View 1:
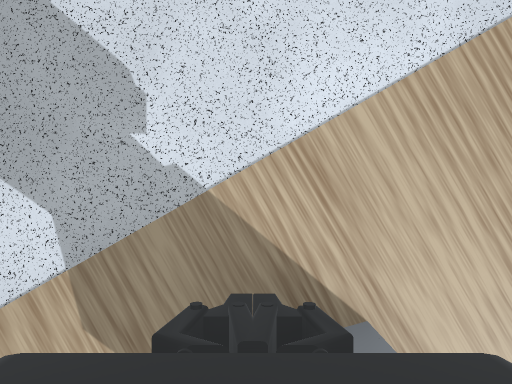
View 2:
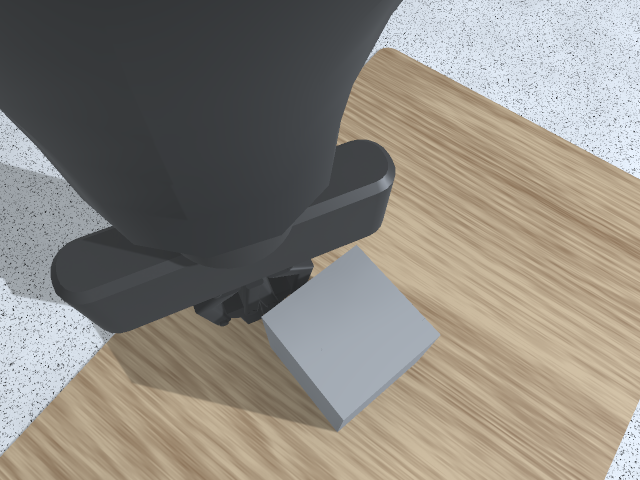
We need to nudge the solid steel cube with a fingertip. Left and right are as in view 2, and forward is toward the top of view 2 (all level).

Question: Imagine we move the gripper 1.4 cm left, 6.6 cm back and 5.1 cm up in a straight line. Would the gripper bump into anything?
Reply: Yes.
